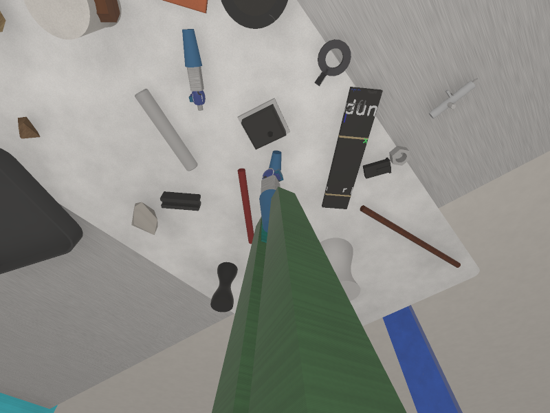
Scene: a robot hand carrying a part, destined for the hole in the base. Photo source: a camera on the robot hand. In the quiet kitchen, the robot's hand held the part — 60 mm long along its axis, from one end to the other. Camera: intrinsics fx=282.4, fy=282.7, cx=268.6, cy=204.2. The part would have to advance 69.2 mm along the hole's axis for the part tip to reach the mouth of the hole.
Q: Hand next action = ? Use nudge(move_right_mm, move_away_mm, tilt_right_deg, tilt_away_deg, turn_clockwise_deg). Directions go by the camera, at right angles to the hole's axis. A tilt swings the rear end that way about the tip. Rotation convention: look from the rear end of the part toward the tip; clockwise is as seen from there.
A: nudge(-0.1, 0.2, 0, 0, 0)
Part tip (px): [270, 170]
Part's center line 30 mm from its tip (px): [270, 194]
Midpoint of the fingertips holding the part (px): [274, 208]
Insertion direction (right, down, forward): [0.00, -0.57, 0.82]
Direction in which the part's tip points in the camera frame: [0.00, -0.57, 0.82]
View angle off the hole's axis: 20.7 deg
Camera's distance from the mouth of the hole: 25.8 cm
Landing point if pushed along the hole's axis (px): [270, 134]
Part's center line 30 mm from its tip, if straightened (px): [270, 194]
